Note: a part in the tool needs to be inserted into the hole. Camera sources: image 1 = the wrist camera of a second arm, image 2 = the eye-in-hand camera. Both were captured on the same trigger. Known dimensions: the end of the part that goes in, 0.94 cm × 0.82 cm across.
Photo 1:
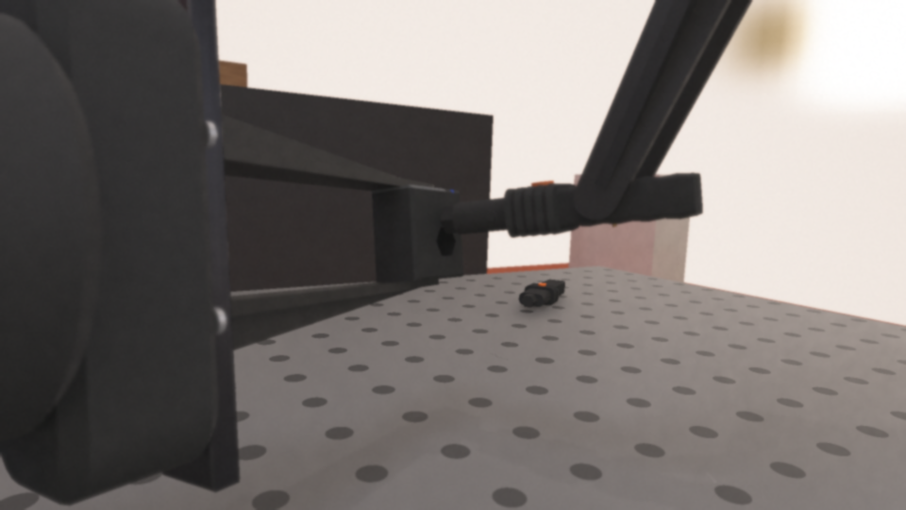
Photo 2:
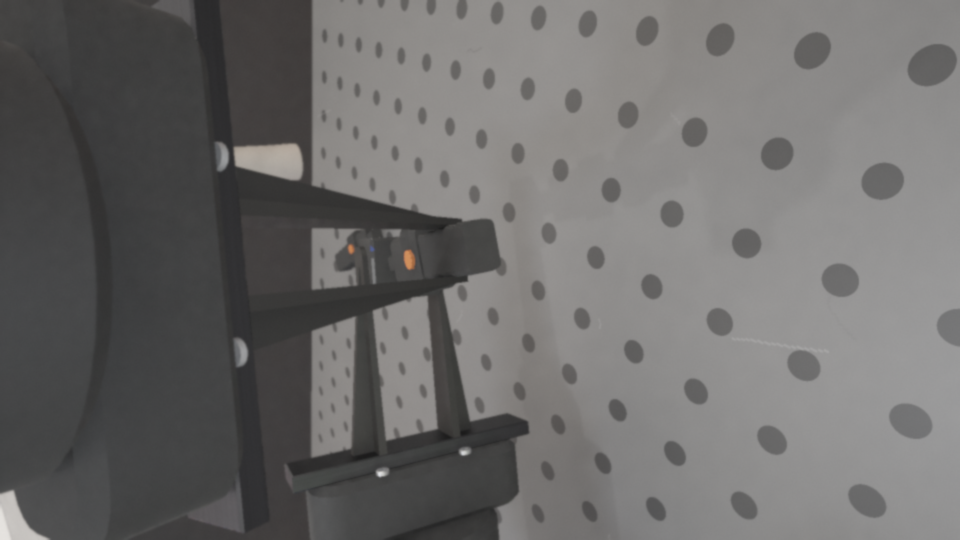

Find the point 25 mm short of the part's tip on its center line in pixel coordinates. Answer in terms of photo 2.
(422, 257)
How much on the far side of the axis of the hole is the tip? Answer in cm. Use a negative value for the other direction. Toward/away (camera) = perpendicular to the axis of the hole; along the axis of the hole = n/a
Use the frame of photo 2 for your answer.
-0.64
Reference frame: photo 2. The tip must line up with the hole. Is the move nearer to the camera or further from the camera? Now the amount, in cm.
0.64 cm further
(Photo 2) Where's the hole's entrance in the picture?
(413, 259)
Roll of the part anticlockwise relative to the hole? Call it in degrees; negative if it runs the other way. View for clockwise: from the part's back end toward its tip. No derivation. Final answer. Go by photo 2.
6
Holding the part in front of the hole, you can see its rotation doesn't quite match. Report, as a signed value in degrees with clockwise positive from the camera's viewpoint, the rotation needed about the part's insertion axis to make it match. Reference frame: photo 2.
+6 degrees
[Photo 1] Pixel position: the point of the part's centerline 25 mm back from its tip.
(524, 211)
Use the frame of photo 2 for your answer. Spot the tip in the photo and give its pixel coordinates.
(398, 262)
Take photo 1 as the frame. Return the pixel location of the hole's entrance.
(446, 241)
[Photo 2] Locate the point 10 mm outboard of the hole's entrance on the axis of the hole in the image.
(423, 260)
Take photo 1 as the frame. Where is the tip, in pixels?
(448, 219)
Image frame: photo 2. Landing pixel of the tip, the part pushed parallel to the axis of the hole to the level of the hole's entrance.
(397, 262)
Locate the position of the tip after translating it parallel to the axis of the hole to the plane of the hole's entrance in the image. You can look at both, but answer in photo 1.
(444, 220)
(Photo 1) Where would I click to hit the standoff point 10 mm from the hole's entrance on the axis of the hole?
(473, 239)
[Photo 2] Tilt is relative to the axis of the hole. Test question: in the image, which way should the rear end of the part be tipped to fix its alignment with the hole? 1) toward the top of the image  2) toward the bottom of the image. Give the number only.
2
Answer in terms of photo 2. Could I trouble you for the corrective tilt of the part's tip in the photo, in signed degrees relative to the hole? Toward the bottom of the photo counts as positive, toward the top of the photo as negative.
-5°
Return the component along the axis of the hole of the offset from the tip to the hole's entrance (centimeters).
0.15
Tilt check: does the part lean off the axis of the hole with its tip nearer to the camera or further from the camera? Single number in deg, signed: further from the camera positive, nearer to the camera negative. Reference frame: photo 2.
1
